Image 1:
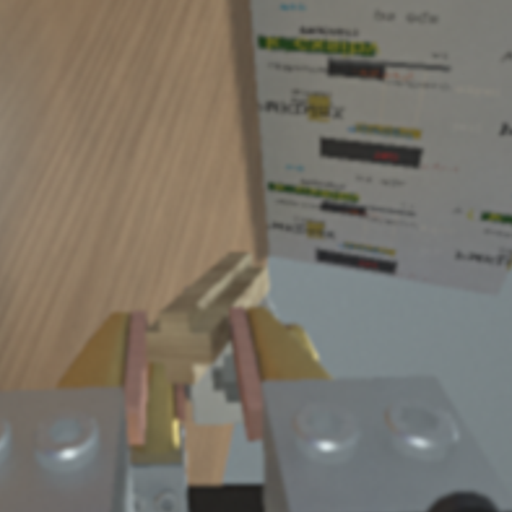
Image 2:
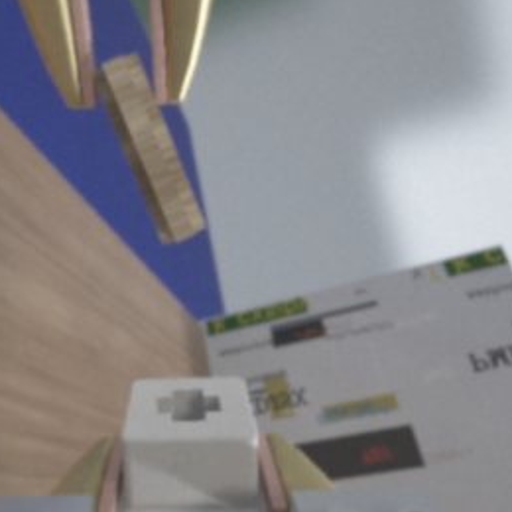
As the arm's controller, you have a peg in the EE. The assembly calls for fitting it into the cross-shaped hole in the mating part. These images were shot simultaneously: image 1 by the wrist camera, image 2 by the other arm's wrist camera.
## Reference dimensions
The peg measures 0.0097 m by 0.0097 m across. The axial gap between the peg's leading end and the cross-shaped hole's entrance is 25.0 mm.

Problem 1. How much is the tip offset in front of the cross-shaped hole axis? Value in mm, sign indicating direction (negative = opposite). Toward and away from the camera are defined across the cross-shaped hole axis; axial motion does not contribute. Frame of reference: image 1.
27.8
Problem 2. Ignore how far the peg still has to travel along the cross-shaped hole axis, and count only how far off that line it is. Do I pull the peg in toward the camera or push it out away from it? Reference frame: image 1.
Push it out away from the camera, 27.8 mm.
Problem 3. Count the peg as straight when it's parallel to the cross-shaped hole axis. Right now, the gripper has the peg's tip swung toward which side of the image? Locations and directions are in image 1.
Right
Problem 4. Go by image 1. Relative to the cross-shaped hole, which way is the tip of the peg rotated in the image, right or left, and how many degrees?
Right, 20 degrees
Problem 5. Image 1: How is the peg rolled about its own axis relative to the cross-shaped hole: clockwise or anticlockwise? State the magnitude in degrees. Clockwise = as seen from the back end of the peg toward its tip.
anticlockwise, 3°
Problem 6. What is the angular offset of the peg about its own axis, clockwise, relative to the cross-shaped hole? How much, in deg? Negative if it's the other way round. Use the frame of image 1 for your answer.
-3
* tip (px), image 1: (242, 277)
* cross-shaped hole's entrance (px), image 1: (236, 378)
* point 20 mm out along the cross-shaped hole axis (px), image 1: (246, 417)
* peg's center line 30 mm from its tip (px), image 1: (192, 332)
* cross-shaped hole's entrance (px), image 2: (187, 404)
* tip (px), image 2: (183, 234)
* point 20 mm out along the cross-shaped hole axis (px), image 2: (183, 292)
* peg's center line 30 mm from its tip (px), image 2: (127, 97)
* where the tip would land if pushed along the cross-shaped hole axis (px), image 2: (187, 342)
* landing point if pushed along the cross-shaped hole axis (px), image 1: (231, 252)
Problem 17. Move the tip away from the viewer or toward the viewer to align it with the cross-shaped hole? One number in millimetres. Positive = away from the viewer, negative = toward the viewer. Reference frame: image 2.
-28.7
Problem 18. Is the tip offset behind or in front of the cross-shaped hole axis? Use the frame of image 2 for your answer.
behind
